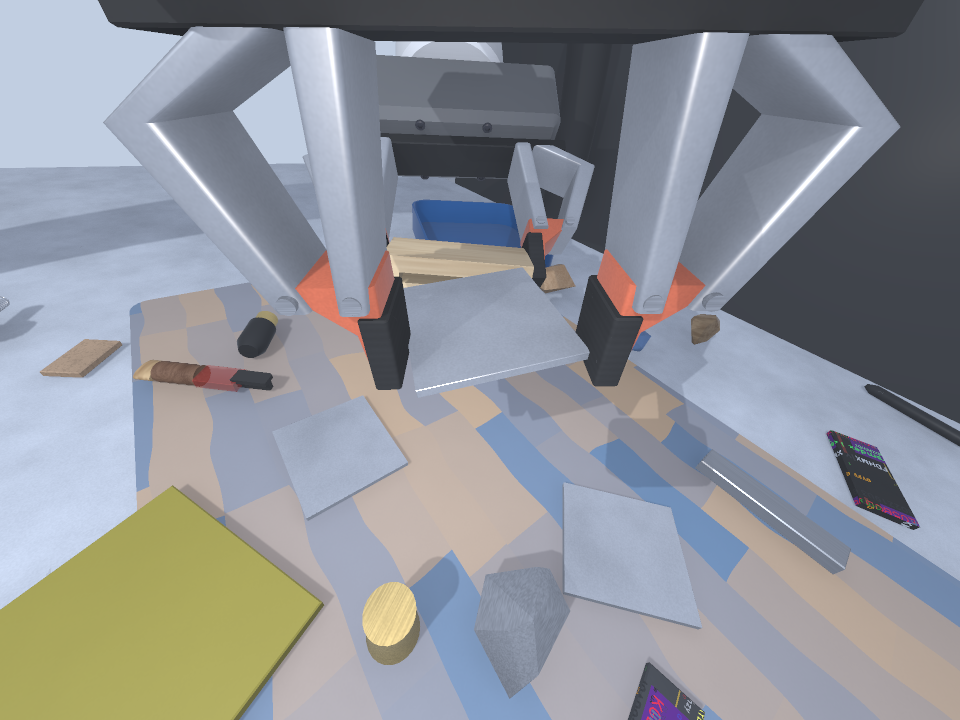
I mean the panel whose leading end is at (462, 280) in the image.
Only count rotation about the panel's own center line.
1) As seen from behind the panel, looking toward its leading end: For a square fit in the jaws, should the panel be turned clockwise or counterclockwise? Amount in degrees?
3 deg clockwise
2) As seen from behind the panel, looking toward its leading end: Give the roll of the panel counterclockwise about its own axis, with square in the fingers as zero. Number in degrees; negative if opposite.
3
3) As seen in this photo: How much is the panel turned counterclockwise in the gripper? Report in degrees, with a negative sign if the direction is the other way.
3
